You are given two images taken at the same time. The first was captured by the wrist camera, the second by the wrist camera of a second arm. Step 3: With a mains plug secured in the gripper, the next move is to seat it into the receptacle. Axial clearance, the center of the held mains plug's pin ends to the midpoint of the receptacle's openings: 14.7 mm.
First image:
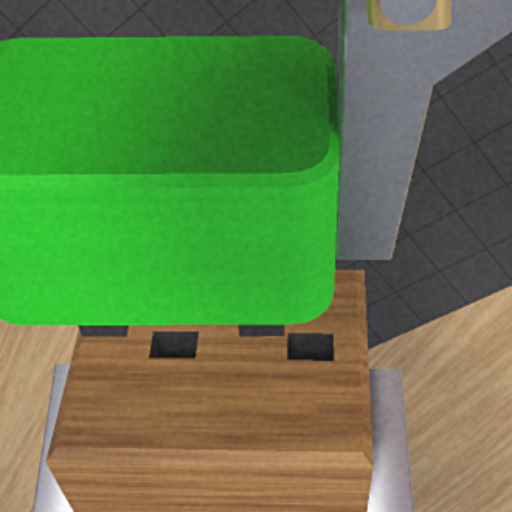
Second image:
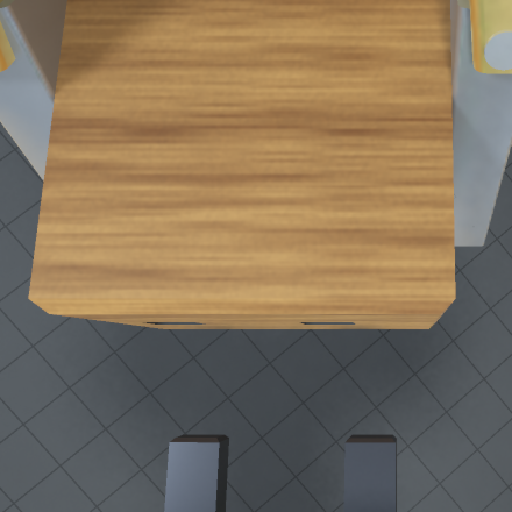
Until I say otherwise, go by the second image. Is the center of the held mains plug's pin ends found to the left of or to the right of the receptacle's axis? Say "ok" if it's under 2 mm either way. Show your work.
Leading end at [285, 436], receptacle at [252, 323]
Gap along the axis ≈ 14.7 mm
Pushed straight in, it lands at [290, 320]
Its miss has a component of 37.3 px to the right
Scale that way ≈ 7.39 px/mm
Offset = 37.3 / 7.39 = 5.0 mm
Final answer: Right
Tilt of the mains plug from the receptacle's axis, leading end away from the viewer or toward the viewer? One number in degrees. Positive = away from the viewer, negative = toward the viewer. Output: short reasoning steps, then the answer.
If it were straight, the mains plug would be seen about 97° from end-on
It's seen about 98° from end-on
Its back end leans 98 - 97 = 1° away from the viewer, so its leading end points toward the viewer
Final answer: -1
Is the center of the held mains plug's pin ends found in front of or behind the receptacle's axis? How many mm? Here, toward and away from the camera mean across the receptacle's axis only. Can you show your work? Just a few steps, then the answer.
The second image: leading end at [285, 436], receptacle at [252, 323]
The first image: leading end at [185, 327], receptacle at [242, 345]
Let g be the gap along the axis, d the offset away from the second image's camera, and s the offset to the right in the second image
s ≈ 5.1 mm
In the second image it looks 14.2 mm out along the axis: 1.0 g + 0.06 d = 14.2
In the first image it looks 3.5 mm out along the axis: 0.56 g + 0.77 d + 0.31 s = 3.5
Solving: g = 14.7 mm, d = -8.2 mm
Final answer: 8.2 mm in front
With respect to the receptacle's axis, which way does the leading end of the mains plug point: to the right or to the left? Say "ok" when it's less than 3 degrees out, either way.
ok
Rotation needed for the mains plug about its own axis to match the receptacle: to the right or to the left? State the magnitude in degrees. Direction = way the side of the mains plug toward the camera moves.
1 degree right
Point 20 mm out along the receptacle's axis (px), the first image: [233, 266]
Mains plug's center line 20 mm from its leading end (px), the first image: [166, 230]
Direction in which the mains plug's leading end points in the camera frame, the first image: [0.01, 0.68, 0.74]
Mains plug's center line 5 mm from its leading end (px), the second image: [284, 477]
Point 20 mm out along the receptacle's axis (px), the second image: [245, 470]
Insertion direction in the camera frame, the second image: [0.00, -0.98, 0.20]
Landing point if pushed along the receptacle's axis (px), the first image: [195, 382]
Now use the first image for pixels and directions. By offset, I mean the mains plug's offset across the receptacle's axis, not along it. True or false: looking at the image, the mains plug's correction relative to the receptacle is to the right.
True
